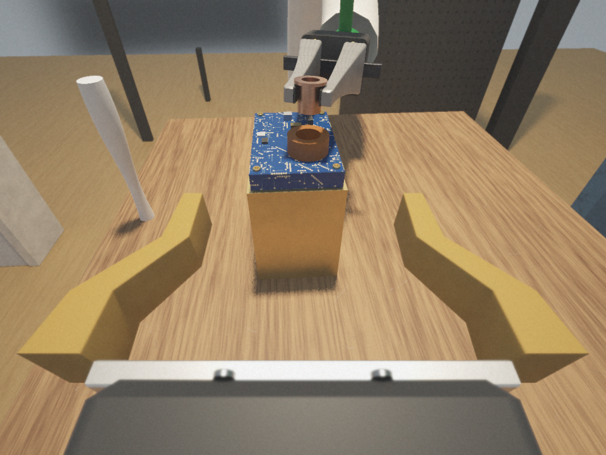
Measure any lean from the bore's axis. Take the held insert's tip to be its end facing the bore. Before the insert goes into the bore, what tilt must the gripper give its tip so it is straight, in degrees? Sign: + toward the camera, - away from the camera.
-4.7°
